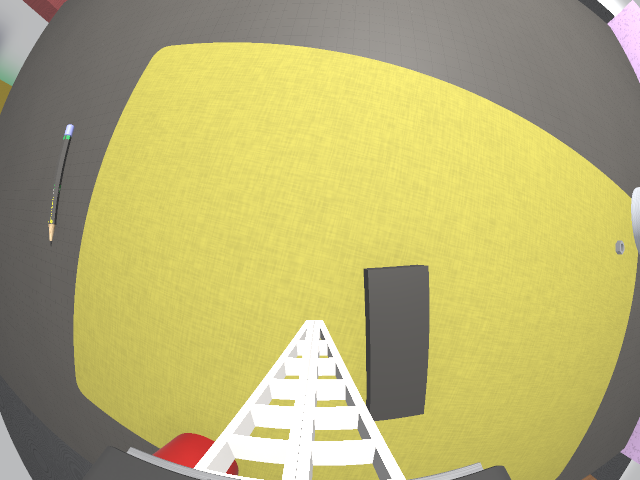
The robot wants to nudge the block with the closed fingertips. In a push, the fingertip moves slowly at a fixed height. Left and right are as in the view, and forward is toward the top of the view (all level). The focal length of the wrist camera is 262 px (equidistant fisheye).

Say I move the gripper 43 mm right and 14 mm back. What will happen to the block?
It slides along with almost no turn.

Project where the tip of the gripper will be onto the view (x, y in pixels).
(388, 345)

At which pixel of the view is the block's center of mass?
(396, 345)
